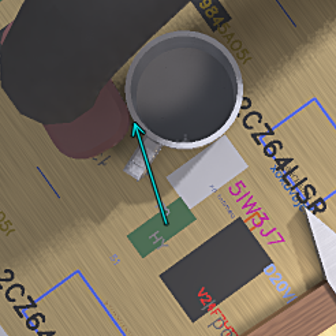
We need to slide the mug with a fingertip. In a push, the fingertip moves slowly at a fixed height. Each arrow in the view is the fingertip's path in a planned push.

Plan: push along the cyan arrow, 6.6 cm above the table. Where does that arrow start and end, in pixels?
From (166, 223) to (135, 123)

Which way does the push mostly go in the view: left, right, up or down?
up

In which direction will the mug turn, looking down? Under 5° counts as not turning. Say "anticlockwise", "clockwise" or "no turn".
clockwise
